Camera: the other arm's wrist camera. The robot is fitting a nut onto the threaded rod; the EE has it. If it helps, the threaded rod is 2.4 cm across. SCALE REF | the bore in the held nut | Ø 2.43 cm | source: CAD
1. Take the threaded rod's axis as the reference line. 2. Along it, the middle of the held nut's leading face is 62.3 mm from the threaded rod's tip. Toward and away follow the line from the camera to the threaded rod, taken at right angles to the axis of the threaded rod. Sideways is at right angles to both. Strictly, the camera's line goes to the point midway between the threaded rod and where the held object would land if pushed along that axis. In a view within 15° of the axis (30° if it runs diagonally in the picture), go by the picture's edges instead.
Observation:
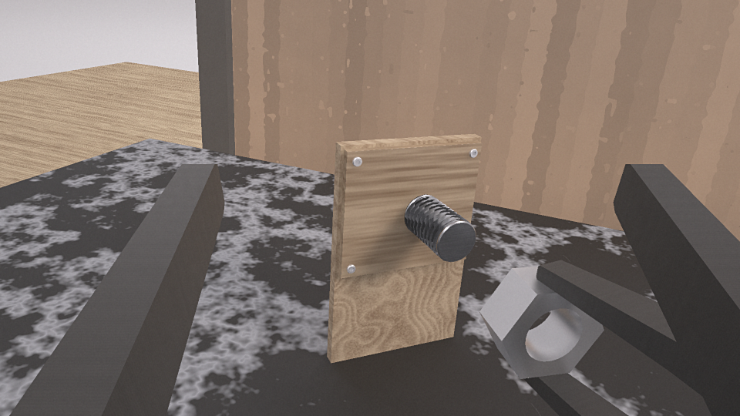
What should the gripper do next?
Swing the nut's tail end 6° up in the image and 7° away from the camera, pivoting on its leading end. Shift the nut 2.3 mm up in the image and 2.8 mm away from the camera. Then slide it straight on.
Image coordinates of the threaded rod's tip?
[457, 242]
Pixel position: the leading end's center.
[528, 306]
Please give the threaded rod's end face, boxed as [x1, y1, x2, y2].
[438, 222, 475, 261]
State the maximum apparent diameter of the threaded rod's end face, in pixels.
43 px
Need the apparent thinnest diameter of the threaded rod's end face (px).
32 px
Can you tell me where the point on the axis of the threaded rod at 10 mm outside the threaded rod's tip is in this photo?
[468, 250]
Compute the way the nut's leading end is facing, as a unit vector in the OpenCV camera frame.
[-0.25, -0.39, 0.89]
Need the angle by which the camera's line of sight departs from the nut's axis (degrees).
44°
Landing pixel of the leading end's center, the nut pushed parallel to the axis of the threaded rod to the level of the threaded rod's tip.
[451, 243]
